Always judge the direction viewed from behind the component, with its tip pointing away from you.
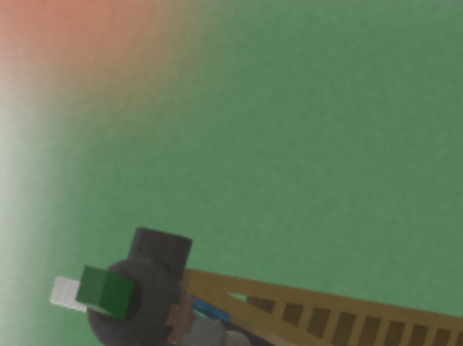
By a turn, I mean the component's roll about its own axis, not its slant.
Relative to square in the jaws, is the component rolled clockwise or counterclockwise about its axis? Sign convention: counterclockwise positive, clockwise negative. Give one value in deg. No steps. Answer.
0
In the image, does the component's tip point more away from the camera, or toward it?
toward
